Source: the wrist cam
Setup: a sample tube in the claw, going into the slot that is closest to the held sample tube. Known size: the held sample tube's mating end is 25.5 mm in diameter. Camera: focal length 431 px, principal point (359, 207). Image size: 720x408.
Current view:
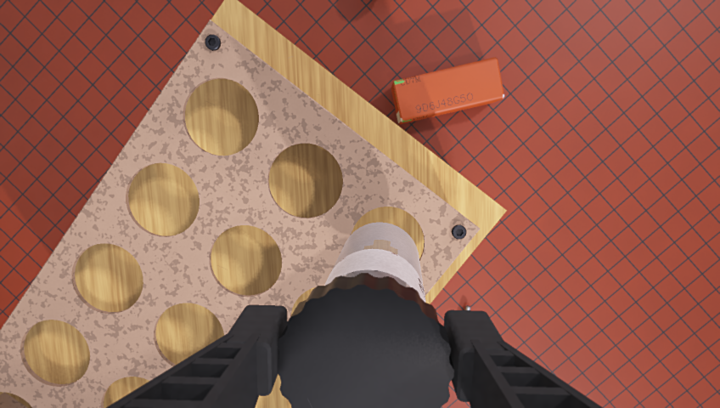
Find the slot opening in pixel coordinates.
(387, 243)
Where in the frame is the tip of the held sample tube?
(380, 259)
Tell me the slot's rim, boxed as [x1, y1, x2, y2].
[350, 206, 424, 279]
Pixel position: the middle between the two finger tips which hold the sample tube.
(365, 329)
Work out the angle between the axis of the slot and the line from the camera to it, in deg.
12
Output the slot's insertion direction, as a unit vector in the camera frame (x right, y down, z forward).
[0.02, -0.13, 0.99]
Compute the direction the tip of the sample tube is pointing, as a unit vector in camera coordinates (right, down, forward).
[0.09, -0.18, 0.98]
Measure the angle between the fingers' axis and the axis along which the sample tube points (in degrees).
4
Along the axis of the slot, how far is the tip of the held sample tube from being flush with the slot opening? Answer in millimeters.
Can't tell exactly when looking along the axis: probably 8 to 25 mm. A look from the side would help.
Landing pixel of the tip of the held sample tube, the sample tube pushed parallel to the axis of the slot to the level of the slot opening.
(379, 251)
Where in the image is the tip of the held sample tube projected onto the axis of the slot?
(388, 250)
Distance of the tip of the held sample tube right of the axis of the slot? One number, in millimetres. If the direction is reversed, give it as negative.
-2.8
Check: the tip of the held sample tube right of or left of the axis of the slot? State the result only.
left
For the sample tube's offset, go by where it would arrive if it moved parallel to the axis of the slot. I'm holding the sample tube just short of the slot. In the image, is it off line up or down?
down
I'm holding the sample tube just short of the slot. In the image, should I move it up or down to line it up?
up
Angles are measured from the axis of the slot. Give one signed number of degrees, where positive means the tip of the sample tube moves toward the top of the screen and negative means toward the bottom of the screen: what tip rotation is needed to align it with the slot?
-3
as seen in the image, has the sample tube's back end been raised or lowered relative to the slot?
it's been lowered.
